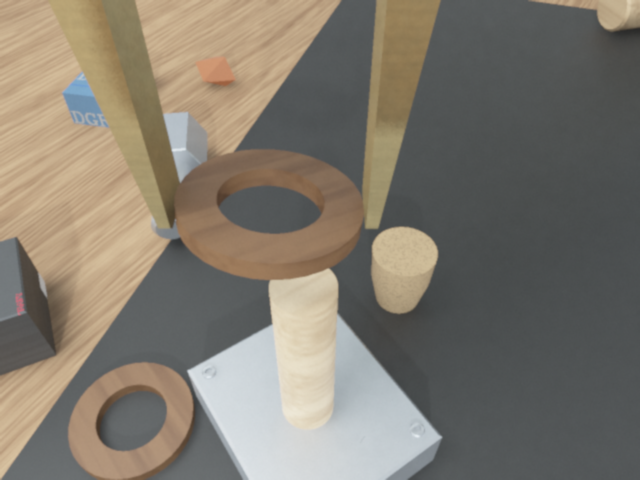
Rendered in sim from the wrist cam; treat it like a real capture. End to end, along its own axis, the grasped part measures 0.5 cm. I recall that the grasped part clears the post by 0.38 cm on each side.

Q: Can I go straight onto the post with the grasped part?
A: No. Swing the grasped part's top 7 deg left and 7 deg closer to the camera, pivoting on its leading end. Shift the grasped part 6.5 mm right and 10.1 mm closer to the camera. Then push it straight on.
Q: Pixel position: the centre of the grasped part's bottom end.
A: (270, 216)
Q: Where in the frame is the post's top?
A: (303, 286)
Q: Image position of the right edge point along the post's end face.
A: (337, 284)
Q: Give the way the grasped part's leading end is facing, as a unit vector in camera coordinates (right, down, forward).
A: [-0.10, 0.76, 0.65]
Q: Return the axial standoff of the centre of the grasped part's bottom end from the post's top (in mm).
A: 13.8
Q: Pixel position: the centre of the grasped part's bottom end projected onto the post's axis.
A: (302, 247)
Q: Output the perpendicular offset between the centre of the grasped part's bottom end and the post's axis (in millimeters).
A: 12.0
